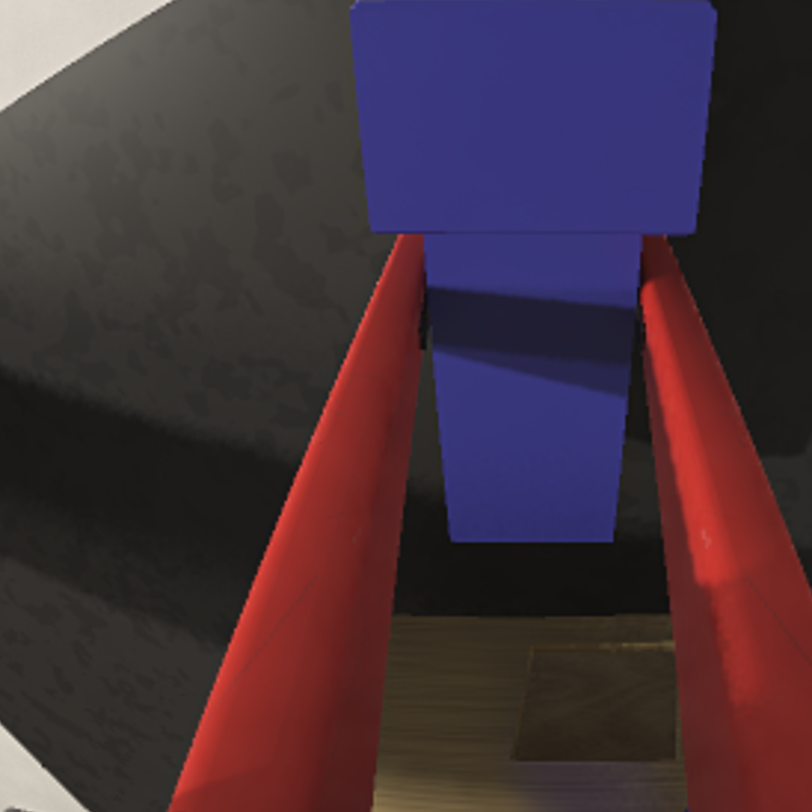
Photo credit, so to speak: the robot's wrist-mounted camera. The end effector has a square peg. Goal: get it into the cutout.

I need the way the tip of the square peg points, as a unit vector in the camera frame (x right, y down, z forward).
[0.00, 0.84, 0.54]
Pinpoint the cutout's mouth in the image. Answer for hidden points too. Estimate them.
[597, 700]
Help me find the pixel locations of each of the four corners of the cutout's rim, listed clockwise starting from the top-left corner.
[530, 645], [676, 641], [675, 760], [509, 760]
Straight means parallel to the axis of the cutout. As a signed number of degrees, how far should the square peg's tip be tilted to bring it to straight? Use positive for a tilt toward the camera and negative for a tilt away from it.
+12°
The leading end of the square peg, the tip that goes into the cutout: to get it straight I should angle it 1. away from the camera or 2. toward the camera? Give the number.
2
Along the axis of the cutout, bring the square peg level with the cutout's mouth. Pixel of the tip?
[554, 608]
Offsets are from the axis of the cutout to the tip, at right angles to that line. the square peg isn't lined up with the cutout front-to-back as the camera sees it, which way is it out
back, away from the camera
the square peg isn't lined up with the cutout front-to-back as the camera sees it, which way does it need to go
forward, toward the camera
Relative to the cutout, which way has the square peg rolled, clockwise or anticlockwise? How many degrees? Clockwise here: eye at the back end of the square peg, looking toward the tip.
anticlockwise, 6°
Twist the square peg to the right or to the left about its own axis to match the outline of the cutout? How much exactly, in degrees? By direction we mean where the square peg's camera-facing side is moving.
left, 6°
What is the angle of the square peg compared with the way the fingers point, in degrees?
90°
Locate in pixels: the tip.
[531, 486]
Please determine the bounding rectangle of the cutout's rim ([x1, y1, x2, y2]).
[509, 641, 676, 760]
